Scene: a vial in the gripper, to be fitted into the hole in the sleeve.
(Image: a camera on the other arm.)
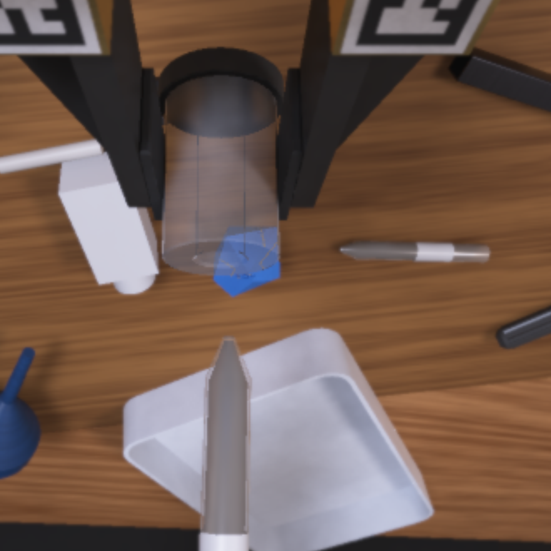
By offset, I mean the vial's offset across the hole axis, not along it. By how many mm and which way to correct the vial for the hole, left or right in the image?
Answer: 1.6 mm left

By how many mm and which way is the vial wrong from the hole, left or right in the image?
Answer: 1.6 mm right

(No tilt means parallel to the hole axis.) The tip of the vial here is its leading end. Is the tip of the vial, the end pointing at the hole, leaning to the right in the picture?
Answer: Yes
